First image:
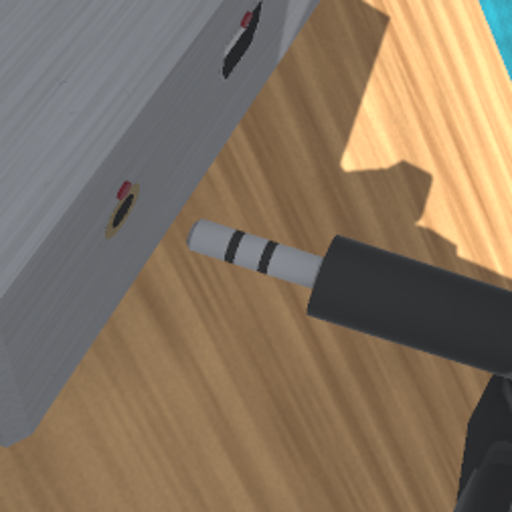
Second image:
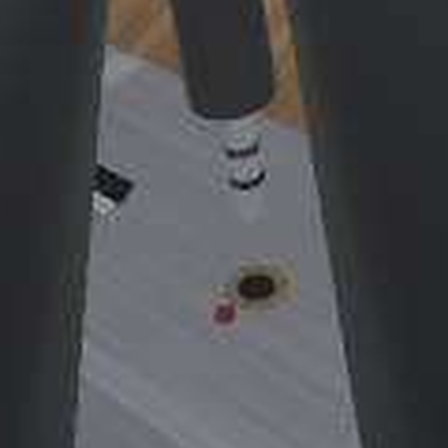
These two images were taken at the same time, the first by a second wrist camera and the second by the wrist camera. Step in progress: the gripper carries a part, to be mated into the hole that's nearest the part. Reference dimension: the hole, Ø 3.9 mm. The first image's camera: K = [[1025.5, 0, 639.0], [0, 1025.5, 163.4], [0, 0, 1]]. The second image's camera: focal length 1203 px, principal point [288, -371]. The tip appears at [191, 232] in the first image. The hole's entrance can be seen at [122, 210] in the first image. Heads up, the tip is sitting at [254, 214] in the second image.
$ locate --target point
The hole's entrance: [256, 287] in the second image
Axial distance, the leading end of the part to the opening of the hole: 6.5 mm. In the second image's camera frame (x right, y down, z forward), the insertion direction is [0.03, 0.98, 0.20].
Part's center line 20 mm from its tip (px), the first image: [376, 291]
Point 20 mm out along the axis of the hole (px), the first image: [307, 292]
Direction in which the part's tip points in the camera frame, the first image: [-0.93, -0.33, -0.15]
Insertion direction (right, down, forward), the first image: [-0.88, -0.44, -0.17]
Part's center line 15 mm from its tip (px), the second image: [231, 83]
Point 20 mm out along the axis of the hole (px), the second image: [250, 108]
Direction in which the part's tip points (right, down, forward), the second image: [0.15, 0.97, 0.21]
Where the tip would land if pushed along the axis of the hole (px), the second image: [256, 270]
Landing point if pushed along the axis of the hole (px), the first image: [131, 206]

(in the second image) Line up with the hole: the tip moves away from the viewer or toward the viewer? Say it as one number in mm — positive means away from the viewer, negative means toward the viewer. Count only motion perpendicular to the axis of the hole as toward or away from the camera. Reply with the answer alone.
-2

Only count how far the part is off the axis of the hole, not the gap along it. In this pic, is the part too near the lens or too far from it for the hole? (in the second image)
Too far

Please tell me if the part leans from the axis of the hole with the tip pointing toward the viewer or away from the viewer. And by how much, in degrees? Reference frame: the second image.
1° away

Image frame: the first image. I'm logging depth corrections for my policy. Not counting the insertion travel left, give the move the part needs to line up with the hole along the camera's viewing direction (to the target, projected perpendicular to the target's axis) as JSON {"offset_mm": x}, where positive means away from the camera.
{"offset_mm": -2}

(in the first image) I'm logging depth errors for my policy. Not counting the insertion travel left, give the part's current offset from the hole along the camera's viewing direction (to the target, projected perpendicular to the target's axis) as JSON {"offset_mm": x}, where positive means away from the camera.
{"offset_mm": 2}
